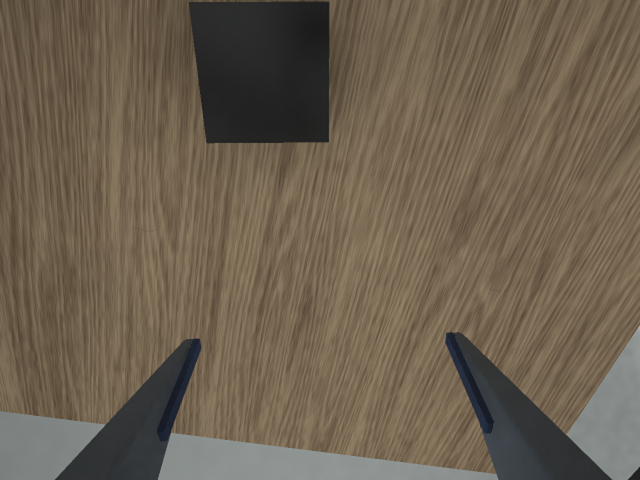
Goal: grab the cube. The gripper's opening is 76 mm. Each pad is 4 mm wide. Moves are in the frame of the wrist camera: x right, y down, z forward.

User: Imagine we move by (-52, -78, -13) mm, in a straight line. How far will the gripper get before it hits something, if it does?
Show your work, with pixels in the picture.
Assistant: Path of the gripper's tip: (323, 339) to (138, 70)
Height above the table: 71 mm to 47 mm
Nothing is in the way.
Answer: All the way

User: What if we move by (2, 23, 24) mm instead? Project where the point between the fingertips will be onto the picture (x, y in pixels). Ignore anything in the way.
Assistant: (327, 385)

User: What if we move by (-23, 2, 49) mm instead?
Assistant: (267, 316)
